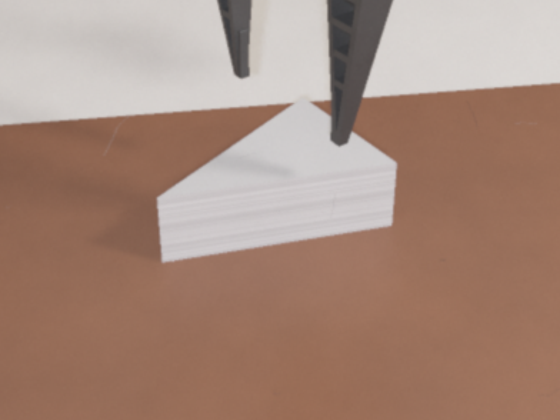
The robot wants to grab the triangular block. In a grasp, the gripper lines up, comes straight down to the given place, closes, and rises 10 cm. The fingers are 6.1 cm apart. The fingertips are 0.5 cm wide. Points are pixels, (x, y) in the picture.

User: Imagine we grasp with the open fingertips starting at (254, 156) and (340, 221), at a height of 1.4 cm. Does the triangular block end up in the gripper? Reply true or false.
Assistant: true
